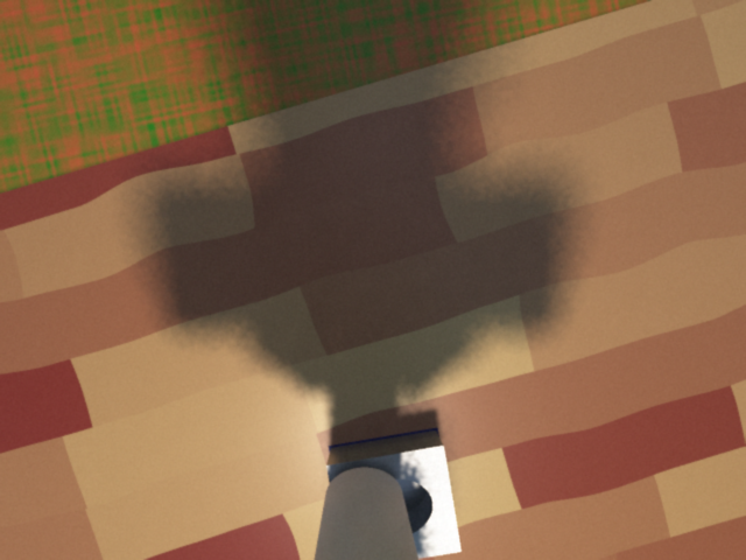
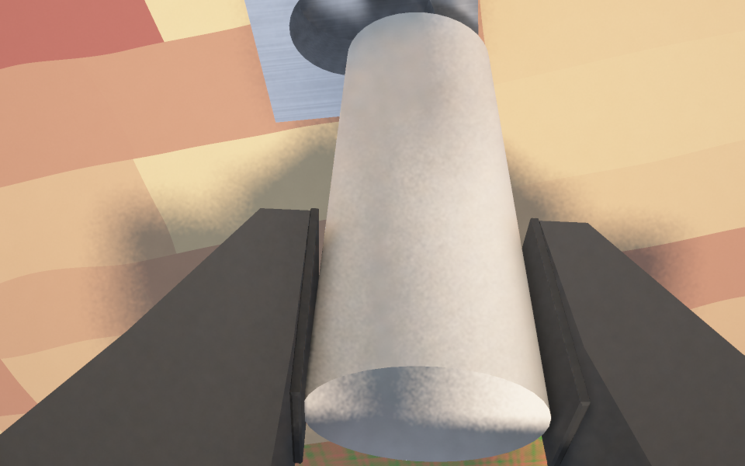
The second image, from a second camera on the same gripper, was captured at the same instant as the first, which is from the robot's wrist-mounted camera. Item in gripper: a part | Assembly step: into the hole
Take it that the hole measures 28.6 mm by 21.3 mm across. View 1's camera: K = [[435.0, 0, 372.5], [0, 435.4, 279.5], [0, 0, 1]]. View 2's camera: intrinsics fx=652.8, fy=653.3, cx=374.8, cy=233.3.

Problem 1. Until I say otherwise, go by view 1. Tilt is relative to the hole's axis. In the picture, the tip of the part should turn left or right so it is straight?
right

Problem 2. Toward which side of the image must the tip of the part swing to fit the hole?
Right

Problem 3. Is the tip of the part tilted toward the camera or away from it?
away

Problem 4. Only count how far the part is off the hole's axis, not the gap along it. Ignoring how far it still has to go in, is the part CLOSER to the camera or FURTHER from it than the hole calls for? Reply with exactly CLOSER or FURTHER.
CLOSER

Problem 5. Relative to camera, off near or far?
Near

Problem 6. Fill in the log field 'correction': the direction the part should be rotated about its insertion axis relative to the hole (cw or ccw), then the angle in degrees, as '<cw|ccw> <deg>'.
ccw 10

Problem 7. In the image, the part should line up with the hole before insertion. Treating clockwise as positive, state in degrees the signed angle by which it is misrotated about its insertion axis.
+10°

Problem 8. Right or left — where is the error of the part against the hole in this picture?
Left

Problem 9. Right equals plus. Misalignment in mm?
-11.0 mm
